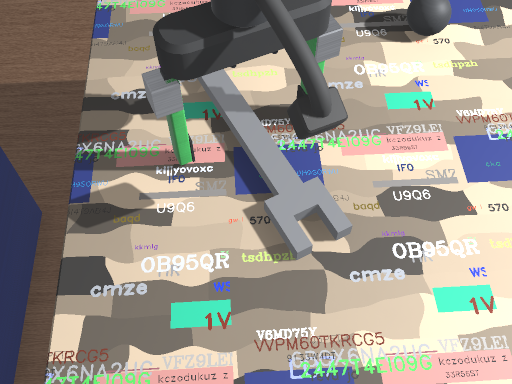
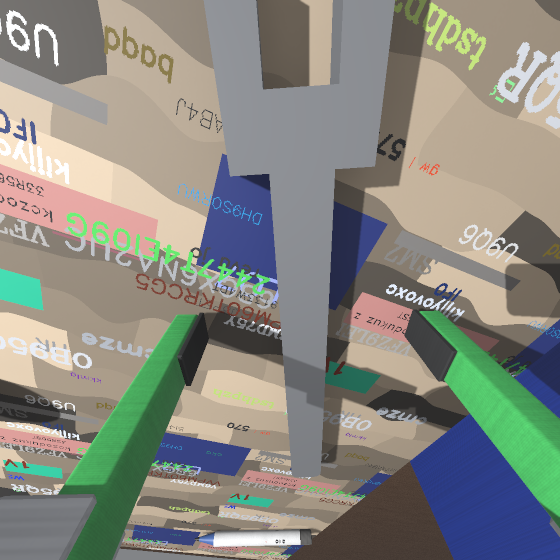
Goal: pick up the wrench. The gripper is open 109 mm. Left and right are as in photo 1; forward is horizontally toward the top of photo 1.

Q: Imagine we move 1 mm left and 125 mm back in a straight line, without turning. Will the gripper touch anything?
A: Yes.
